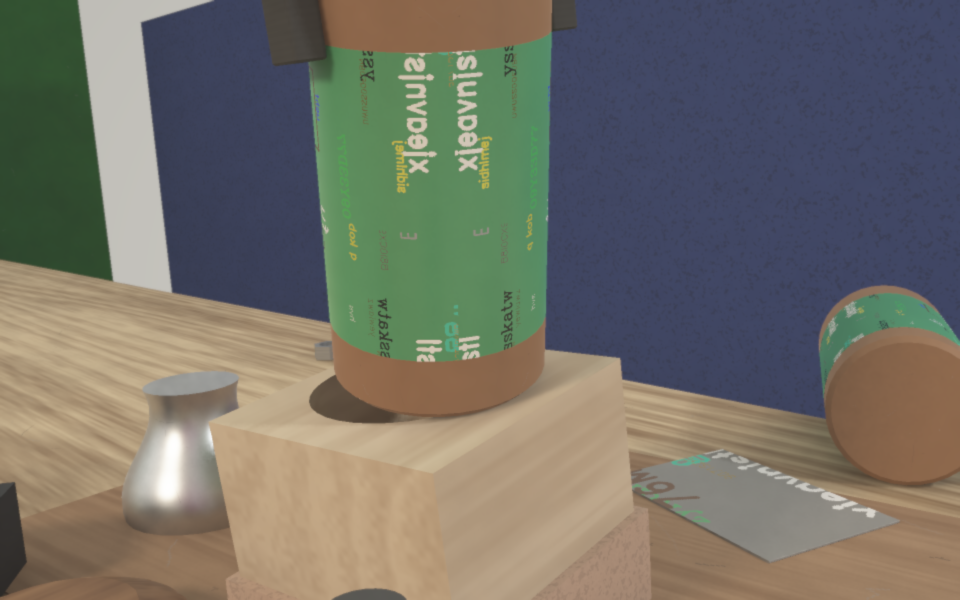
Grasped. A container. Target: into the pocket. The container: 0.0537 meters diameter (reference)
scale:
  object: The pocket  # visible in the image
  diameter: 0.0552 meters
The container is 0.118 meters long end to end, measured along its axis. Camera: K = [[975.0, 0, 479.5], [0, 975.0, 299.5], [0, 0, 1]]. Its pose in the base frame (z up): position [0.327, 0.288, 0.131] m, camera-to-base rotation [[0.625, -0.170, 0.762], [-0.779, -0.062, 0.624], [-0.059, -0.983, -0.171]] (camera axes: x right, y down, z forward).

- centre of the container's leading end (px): (439, 365)
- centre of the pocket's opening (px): (413, 382)
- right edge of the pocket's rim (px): (516, 367)
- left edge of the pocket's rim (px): (309, 398)
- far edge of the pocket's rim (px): (410, 352)
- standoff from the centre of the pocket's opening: 5.4 mm
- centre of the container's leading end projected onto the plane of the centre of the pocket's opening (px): (442, 385)
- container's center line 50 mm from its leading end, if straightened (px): (412, 172)
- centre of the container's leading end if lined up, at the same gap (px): (410, 363)
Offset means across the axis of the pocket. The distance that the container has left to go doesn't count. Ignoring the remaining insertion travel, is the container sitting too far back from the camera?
No.
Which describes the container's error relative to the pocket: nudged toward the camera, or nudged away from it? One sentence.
It's nudged toward the camera.
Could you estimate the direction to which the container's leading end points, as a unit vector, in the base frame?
[0.17, 0.20, -0.96]
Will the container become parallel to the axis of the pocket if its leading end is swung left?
no
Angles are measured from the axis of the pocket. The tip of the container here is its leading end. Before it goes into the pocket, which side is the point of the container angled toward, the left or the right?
It's angled toward the left.
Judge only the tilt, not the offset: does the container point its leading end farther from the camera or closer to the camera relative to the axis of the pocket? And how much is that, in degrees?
farther, 11°
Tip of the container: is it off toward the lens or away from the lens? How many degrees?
Away from the lens, 11°
